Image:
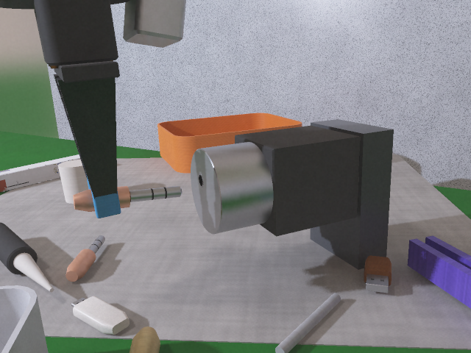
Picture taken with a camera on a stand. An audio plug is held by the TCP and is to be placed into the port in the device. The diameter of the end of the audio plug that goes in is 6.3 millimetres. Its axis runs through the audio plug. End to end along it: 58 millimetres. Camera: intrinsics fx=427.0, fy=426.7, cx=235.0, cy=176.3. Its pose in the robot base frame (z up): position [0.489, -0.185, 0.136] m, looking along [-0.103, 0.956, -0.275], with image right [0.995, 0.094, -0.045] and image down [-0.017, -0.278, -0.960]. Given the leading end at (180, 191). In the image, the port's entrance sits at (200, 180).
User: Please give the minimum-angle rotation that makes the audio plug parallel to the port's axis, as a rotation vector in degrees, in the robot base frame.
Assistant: [2, -4, -1]

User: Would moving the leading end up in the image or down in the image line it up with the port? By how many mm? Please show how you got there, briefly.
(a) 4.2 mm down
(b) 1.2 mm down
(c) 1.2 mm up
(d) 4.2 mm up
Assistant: Leading end at (180, 191), port at (200, 180)
Gap along the axis ≈ 12.4 mm
Pushed straight in, it lands at (201, 187)
Its miss has a component of 7.1 px down in the image
Scale that way ≈ 1.71 px/mm
Offset = 7.1 / 1.71 = 4.2 mm
So: d

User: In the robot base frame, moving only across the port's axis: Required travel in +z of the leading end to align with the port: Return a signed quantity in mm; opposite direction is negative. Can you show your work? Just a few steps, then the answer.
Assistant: Move down in the image ≈ -4.2 mm, along [0.15, -0.26, -0.95]
Move away from the camera ≈ -1.7 mm, along [-0.47, 0.83, -0.30]
z: -4.2 × -0.95 + -1.7 × -0.3 = 4.5 mm
So: +4.5

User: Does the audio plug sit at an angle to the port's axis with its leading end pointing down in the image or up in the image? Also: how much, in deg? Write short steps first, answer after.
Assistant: Leading end at (180, 191)
50 mm back along its center line: (89, 200)
If it were straight, that would be at (90, 206)
The difference has a component of 6.3 px up in the image
At about 1.9 px/mm, that's 6.3 / 1.9 = 3.3 mm
Its tail end leans asin(3.3 / 50) = 4° that way, so its leading end points down in the image
So: Down, 4°
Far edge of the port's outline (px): (199, 180)
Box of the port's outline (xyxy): [198, 174, 202, 186]
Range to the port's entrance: 24.9 cm
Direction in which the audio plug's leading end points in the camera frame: [0.90, -0.08, 0.42]
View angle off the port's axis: 72°
